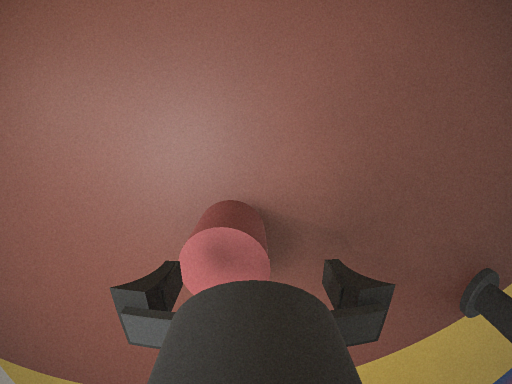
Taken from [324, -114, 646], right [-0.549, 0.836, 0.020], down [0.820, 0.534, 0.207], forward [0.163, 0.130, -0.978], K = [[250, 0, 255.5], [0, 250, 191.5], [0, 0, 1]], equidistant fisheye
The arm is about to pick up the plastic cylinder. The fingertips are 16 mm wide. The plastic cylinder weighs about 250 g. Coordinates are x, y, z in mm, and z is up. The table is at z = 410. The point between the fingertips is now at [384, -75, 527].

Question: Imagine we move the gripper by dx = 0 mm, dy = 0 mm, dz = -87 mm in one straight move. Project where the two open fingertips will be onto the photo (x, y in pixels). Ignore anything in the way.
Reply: [206, 222] and [296, 222]

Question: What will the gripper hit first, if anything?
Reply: The plastic cylinder

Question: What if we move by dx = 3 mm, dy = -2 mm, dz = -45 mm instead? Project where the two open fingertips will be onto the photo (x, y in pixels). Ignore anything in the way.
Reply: [192, 242] and [301, 242]

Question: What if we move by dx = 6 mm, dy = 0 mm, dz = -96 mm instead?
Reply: [205, 224] and [291, 224]
